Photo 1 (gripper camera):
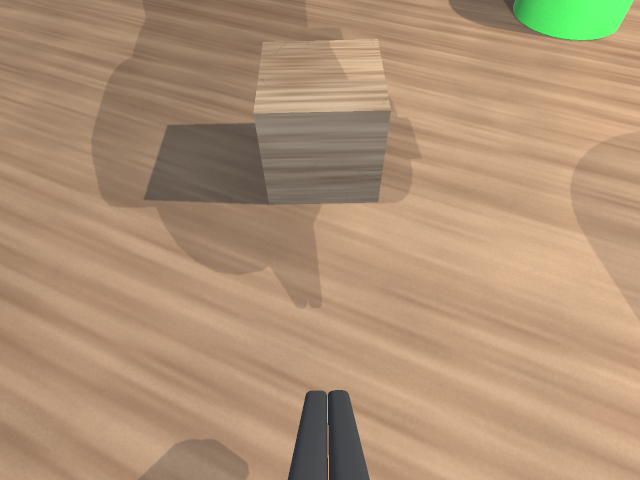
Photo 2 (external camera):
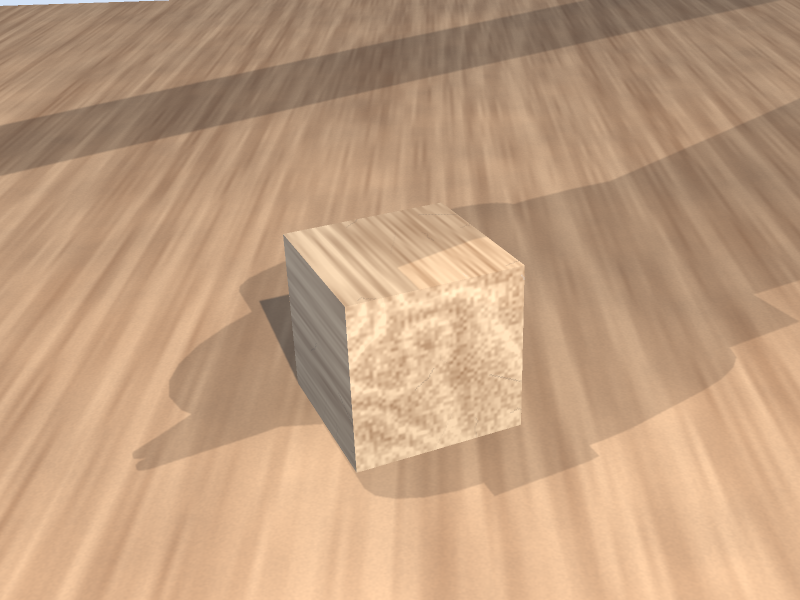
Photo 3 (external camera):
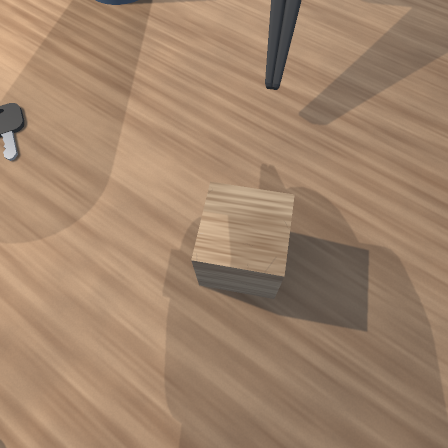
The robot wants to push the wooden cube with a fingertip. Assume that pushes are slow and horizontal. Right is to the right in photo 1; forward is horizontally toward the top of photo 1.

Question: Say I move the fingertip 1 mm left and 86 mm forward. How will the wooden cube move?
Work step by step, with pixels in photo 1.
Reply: The push goes from [327, 412] to [322, 137].
In photo 1, it goes mostly up.
The center of mass is at [322, 124]. Projected to the push's height, it's at [321, 112].
The push's line passes through the center of mass.
Pushing up, through the center of mass, slides it with almost no turn.
Answer: It slides along with almost no turn.

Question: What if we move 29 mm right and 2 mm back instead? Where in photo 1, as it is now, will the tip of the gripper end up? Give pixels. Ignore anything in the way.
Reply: [470, 422]

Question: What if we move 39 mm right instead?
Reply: [521, 411]

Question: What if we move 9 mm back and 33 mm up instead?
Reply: [327, 417]

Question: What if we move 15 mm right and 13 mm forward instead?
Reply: [392, 351]
